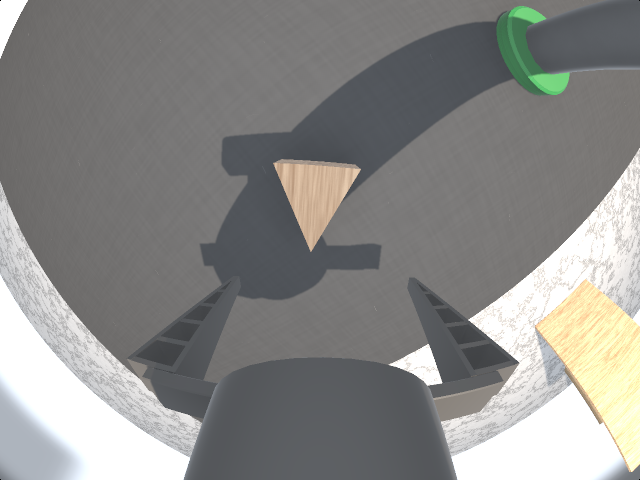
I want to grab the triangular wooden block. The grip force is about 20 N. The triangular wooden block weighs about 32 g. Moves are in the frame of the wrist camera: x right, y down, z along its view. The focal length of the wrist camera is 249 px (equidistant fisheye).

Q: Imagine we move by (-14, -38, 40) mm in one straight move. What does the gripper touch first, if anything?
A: Nothing
